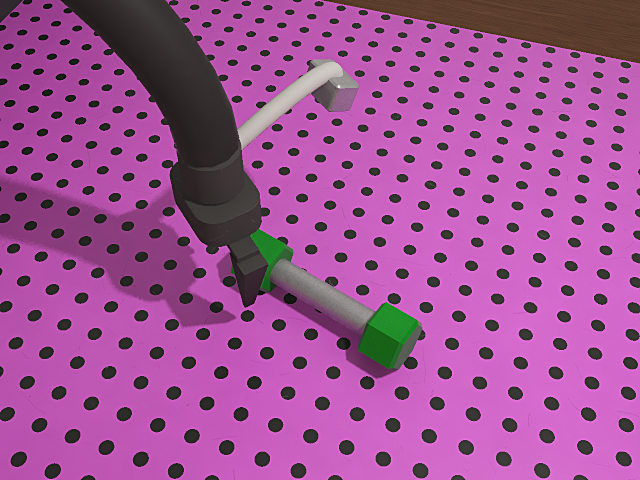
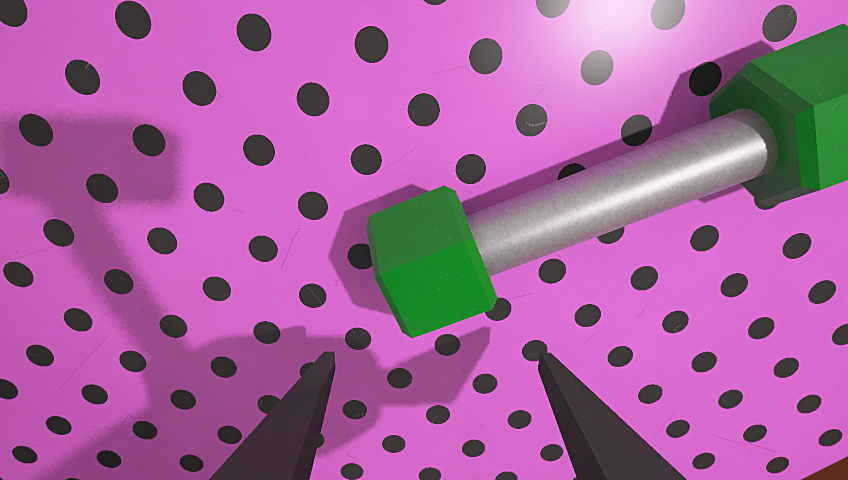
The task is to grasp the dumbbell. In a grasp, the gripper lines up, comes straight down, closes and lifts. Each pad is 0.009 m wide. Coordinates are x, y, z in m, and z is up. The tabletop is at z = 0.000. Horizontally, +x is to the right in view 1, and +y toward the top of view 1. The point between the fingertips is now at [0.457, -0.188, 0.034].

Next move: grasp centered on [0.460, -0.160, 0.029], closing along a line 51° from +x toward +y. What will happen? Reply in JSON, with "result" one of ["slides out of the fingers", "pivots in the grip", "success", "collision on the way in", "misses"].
{"result": "misses"}
